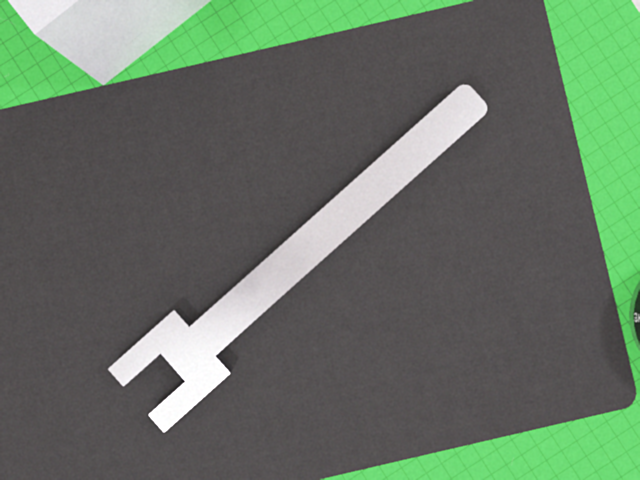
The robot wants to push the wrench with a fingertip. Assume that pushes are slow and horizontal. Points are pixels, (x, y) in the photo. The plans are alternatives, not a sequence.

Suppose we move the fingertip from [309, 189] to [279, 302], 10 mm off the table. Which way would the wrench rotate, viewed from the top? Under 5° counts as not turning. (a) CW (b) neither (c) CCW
b

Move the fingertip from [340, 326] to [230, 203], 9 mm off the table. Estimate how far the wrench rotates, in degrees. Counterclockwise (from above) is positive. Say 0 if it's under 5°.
-24

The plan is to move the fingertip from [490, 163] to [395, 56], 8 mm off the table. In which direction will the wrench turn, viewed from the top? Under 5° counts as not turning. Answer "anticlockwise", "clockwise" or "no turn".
anticlockwise

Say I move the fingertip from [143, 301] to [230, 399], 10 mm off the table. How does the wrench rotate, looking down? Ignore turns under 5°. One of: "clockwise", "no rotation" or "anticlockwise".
anticlockwise

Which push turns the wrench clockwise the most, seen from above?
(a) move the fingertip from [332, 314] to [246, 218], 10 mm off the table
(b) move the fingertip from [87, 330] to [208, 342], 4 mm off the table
(a)

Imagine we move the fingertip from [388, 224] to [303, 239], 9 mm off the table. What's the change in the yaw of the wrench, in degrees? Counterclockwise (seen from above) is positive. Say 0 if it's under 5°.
13

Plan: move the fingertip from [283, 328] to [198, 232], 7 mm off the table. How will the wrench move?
It slides, and turns clockwise by about 30° (seen from above).

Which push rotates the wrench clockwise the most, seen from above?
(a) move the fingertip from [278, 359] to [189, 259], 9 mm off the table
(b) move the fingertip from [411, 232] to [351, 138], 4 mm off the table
(a)

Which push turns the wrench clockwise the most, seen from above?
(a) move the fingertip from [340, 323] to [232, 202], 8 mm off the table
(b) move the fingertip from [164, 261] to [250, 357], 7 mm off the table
(a)
